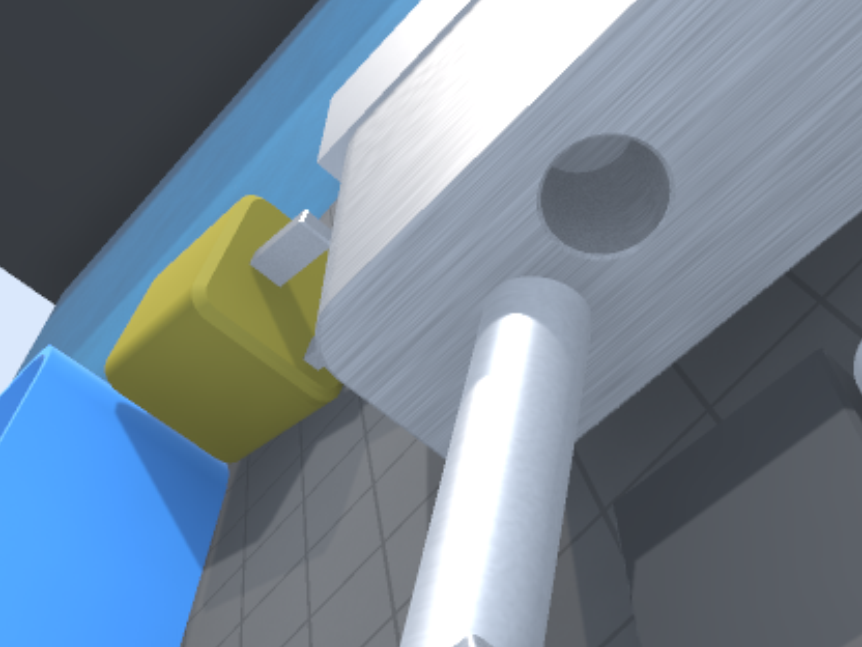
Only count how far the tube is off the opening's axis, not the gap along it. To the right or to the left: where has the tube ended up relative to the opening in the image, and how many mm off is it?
To the left, 9.7 mm
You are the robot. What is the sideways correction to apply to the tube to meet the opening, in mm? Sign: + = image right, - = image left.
+9.7 mm
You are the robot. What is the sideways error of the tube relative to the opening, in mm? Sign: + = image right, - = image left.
-9.7 mm
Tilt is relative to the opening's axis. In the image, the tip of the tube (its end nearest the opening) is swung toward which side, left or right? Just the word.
right
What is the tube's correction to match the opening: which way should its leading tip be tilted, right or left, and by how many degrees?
Left, 15 degrees
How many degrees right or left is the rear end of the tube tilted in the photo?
15° left.
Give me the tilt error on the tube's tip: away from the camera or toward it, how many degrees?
Toward the camera, 12°
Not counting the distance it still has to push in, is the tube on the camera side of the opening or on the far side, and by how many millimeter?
On the far side, 10.8 mm.
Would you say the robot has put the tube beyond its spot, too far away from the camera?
Yes
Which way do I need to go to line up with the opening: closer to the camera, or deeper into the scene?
Closer to the camera.
